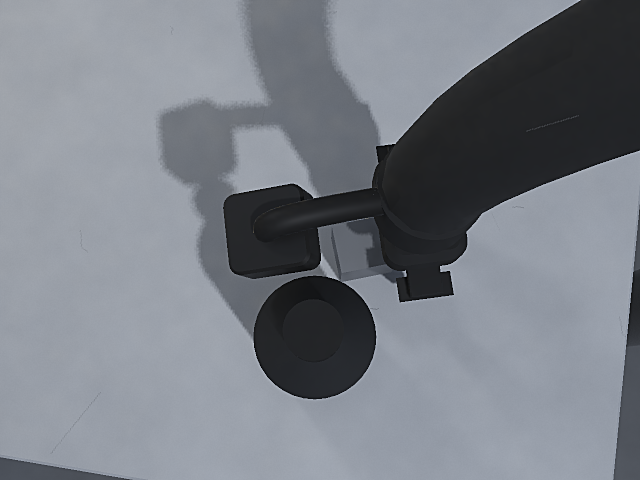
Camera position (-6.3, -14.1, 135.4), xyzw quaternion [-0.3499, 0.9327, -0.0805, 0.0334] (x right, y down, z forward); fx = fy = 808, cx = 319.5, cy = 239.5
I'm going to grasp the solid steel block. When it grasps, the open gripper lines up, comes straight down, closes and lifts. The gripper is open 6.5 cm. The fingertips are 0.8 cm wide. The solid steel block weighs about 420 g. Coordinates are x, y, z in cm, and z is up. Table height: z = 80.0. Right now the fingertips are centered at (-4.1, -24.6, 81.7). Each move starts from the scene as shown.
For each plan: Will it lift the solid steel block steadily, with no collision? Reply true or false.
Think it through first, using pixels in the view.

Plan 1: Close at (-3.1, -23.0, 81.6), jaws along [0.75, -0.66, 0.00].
Open fingertips: (368, 202) and (382, 297)
Their height above the table: 1.6 cm
Way in: clear.
The fingers overlap it by 3.2 cm from their tips.
Width at the pads: 3.1 cm
Once gripped, the pads press on it head-on.
Weight: about 420 g
Center of mass: (362, 249), 0.9 cm horizontally from the middle of where it's gripped
The pads can hold that.
Answer: true

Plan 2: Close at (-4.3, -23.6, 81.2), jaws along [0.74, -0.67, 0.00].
Open fingertips: (388, 208) and (401, 302)
Their height above the table: 1.2 cm
Way in: clear.
The fingers overlap it by 3.6 cm from their tips.
Width at the pads: 3.1 cm
Once gripped, the pads press on it head-on.
Weight: about 420 g
Center of mass: (362, 249), 1.9 cm horizontally from the middle of where it's gripped
The pads can hold that.
Answer: true

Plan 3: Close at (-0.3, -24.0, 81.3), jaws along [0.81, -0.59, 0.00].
Open fingertips: (342, 168) and (363, 259)
Their height above the table: 1.3 cm
Way in: a finger hits the solid steel block at (371, 249).
Answer: false

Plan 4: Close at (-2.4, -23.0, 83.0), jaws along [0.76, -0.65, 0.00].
Open fingertips: (361, 192) and (376, 288)
Their height above the table: 3.0 cm
Way in: clear.
The fingers overlap it by 1.8 cm from their tips.
Width at the pads: 3.1 cm
Once gripped, the pads press on it head-on.
Weight: about 420 g
Center of mass: (362, 249), 0.5 cm horizontally from the middle of where it's gripped
The pads can hold that.
Answer: true
